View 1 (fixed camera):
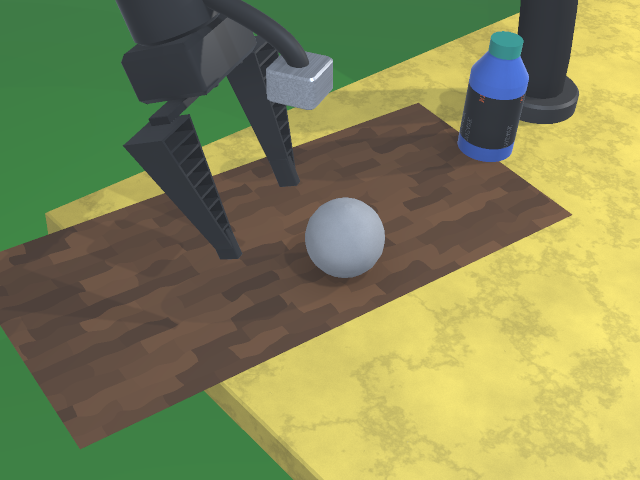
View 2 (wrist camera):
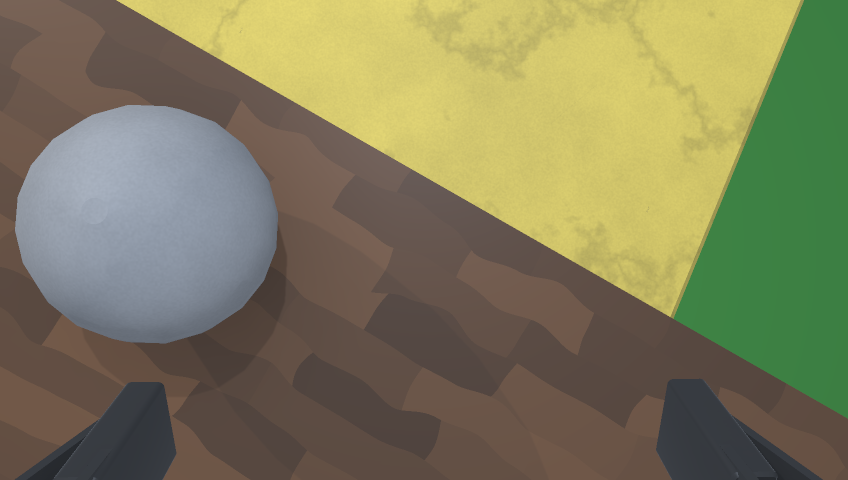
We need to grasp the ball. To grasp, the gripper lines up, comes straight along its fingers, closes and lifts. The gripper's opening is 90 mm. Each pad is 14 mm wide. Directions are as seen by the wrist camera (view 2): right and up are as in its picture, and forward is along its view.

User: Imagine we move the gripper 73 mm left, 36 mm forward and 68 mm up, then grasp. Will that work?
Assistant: No

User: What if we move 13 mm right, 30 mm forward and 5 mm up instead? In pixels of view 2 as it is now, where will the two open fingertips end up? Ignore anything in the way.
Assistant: (282, 360) and (667, 357)

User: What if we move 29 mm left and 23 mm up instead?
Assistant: (11, 291) and (502, 289)

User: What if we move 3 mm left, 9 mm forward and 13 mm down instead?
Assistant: (177, 469) and (630, 465)
